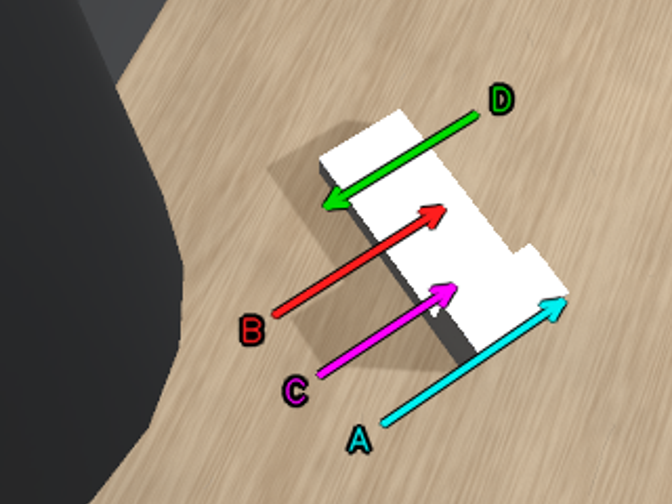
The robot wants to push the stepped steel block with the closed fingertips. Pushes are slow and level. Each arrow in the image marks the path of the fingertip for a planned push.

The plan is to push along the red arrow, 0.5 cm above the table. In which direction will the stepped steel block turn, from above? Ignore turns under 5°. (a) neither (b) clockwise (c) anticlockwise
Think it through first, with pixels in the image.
The push goes from (275, 314) to (440, 209).
In the image, it goes mostly right.
The center of mass is at (446, 252). Projected to the push's height, it's at (443, 257).
The push's line passes above the center of mass.
Pushing right, above the center of mass, turns it clockwise.
Answer: b
